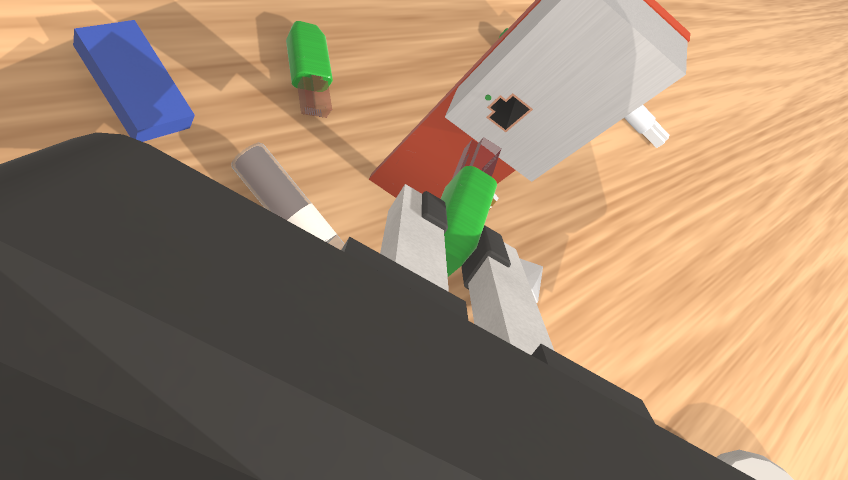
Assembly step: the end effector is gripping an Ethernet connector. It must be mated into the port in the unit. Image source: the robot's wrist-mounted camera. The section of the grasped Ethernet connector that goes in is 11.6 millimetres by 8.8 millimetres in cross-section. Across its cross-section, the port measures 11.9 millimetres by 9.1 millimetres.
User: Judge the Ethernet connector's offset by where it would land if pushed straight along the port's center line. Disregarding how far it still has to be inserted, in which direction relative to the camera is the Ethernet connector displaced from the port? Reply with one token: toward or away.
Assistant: away
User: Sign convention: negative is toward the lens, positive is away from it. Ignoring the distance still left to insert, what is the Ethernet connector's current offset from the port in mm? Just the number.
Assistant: 8
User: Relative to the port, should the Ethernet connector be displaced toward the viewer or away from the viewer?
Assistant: Toward the viewer
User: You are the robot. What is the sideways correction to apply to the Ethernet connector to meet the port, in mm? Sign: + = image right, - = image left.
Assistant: +4 mm
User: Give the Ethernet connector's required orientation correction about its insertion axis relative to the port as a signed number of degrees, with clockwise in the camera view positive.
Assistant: 6°
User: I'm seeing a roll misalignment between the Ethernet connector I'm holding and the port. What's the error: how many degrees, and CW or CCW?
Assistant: 6° CCW
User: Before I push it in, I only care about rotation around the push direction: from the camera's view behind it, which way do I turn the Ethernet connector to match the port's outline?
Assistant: Clockwise
